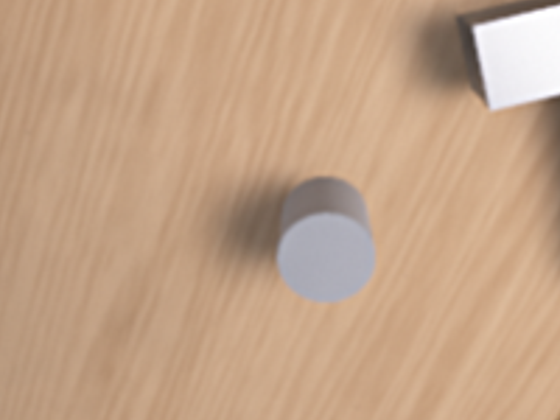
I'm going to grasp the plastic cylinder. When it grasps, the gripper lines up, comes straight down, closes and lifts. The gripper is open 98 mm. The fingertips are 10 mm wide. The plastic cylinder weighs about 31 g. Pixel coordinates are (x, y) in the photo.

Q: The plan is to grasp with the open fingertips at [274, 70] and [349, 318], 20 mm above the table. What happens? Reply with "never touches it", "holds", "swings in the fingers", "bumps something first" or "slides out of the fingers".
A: holds
